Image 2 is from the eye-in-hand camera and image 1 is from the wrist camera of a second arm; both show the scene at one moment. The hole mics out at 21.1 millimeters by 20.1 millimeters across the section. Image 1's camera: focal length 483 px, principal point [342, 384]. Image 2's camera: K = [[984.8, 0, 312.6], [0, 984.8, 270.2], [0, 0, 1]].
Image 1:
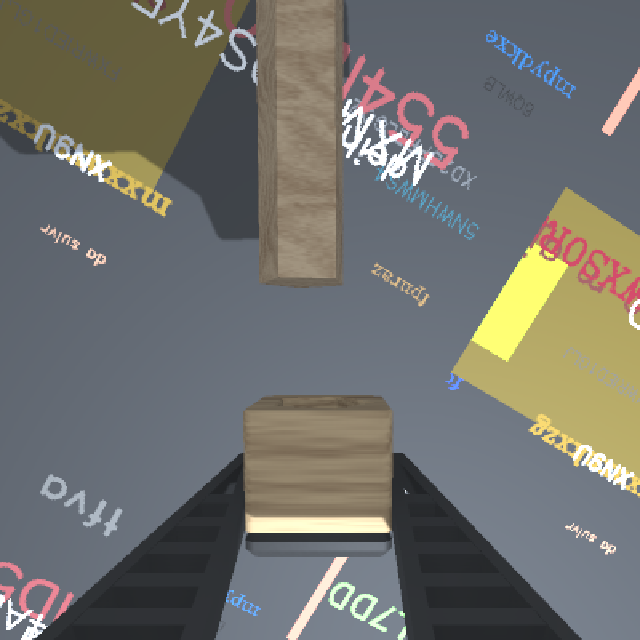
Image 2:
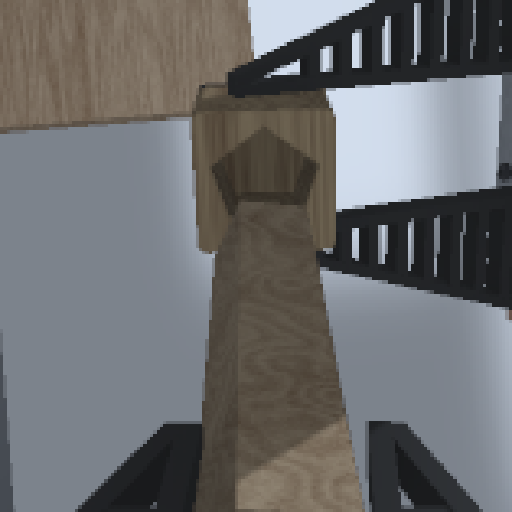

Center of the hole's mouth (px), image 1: [320, 401]
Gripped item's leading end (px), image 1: [303, 282]
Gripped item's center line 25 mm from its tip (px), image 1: [302, 161]
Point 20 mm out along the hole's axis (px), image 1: [320, 309]
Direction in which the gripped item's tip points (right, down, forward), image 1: [0.00, 1.00, 0.08]
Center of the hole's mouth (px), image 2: [265, 183]
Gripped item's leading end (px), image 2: [268, 246]
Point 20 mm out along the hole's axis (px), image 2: [267, 216]
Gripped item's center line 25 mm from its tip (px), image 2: [272, 304]
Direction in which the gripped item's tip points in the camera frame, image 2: [-0.06, -0.37, 0.93]
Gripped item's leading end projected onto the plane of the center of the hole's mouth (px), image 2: [265, 201]
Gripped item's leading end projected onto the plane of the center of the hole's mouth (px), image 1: [304, 402]
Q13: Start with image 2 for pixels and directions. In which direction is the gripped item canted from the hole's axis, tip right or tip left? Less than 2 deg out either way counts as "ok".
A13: ok
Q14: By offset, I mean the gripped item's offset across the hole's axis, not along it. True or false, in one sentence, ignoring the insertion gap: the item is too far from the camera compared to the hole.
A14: True, it is too far from the camera.
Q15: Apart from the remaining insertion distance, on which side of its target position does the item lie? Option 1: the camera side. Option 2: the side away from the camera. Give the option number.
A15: 2
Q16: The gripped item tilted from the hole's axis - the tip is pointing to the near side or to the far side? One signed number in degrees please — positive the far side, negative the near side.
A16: 0
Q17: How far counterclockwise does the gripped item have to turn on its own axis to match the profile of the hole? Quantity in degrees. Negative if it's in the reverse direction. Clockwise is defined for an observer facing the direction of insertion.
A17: -28
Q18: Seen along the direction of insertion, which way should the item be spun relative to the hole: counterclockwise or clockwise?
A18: It should be spun clockwise.
